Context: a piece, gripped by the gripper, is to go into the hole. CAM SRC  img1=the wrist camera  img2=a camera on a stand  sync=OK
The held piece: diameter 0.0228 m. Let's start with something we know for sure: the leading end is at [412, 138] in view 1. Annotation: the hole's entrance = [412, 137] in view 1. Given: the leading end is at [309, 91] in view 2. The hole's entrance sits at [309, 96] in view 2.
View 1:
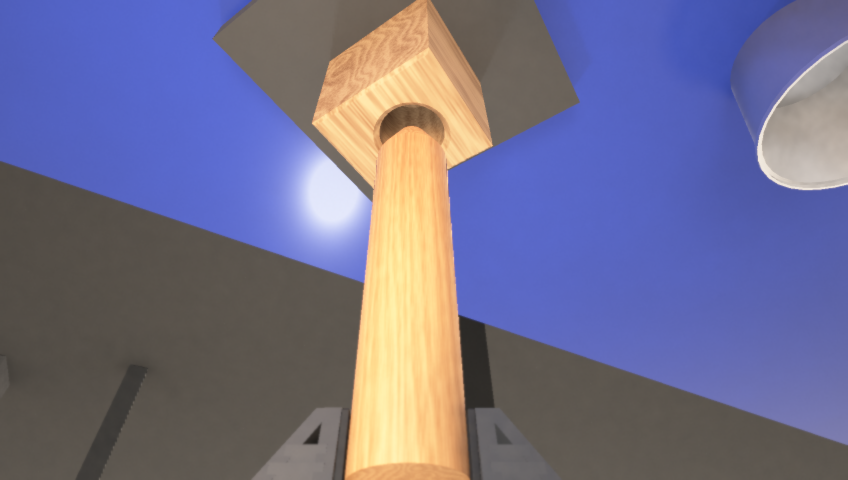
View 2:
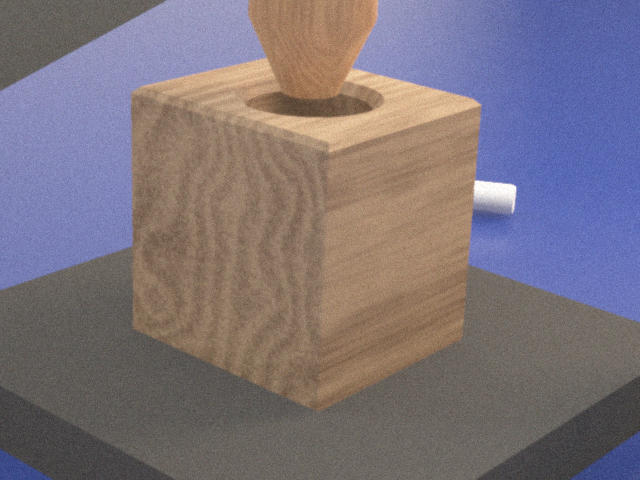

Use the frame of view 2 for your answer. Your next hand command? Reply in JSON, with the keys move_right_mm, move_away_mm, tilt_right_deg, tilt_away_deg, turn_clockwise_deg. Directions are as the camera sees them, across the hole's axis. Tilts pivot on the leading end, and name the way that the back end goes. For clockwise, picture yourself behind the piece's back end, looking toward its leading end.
{"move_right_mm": 0.0, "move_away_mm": 0.0, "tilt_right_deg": 0, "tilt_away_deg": 0, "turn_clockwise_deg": 0}
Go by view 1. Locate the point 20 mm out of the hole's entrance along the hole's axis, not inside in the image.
[411, 172]
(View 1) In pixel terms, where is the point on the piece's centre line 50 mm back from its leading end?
[410, 242]
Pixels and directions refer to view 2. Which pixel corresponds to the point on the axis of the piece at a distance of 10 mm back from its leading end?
[311, 36]
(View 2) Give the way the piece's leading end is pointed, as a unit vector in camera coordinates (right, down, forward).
[-0.04, 0.93, 0.36]
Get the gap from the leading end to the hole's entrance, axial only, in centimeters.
0.09 cm
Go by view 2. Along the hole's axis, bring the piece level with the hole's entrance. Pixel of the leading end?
[309, 96]
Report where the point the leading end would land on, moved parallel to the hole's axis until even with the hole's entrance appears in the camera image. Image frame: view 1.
[412, 137]
